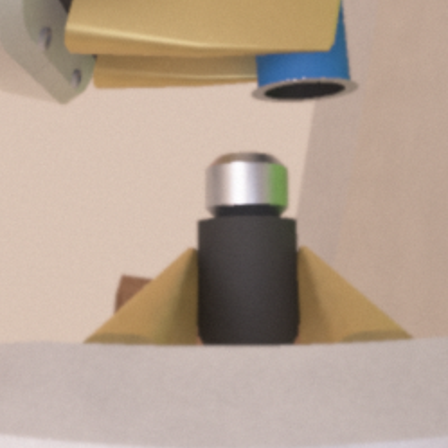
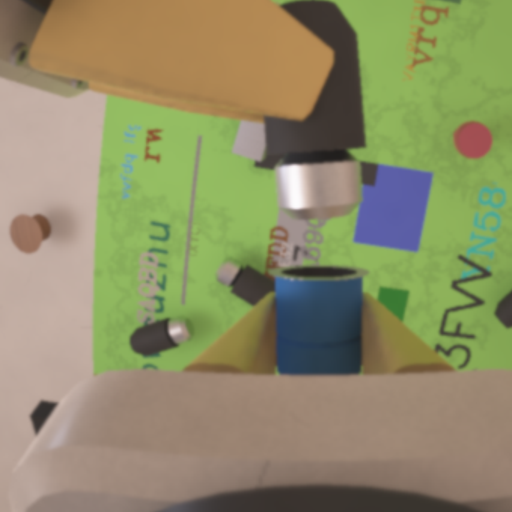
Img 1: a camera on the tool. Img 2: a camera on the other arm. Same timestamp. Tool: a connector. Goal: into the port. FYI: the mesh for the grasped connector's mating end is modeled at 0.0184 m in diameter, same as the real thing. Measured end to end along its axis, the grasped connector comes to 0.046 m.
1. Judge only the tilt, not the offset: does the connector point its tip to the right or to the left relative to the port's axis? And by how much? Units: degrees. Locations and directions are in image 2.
4° right
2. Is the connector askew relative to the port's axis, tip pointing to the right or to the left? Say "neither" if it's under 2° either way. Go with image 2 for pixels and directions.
right
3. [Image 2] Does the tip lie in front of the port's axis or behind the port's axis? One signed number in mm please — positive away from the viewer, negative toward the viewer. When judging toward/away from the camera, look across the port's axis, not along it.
-14.1
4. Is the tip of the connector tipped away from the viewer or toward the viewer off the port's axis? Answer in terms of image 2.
away
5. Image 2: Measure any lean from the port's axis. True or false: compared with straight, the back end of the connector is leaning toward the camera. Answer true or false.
true
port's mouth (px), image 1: (304, 91)
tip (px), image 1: (246, 157)
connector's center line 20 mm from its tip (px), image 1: (247, 248)
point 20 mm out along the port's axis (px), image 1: (311, 179)
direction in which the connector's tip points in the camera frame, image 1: [-0.01, -0.96, 0.27]
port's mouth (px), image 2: (319, 271)
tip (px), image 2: (321, 215)
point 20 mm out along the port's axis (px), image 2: (319, 190)
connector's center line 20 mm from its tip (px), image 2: (314, 123)
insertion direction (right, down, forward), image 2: [0.00, 1.00, -0.03]
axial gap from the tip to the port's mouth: 14.4 mm
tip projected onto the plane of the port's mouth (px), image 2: (321, 281)
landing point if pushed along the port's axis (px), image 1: (242, 94)
